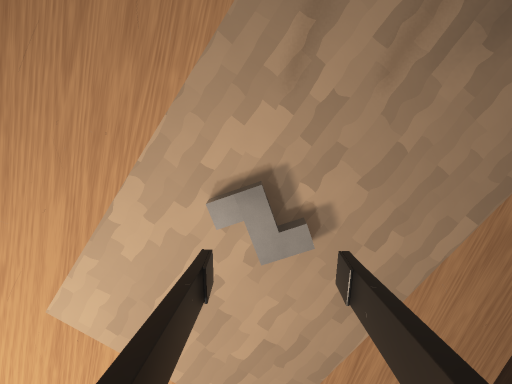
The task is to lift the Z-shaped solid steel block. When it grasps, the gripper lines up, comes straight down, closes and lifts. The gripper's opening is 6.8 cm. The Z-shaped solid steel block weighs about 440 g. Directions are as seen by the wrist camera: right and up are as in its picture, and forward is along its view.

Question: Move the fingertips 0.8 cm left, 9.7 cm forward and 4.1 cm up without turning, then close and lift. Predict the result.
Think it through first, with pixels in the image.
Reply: Open fingertips: (221, 192) and (295, 192)
Their height above the table: 0.7 cm
Way in: a finger hits the Z-shaped solid steel block at (219, 205).
Answer: A finger hits the Z-shaped solid steel block on the way in.

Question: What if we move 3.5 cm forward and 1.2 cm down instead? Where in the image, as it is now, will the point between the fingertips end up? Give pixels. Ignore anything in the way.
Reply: (271, 269)
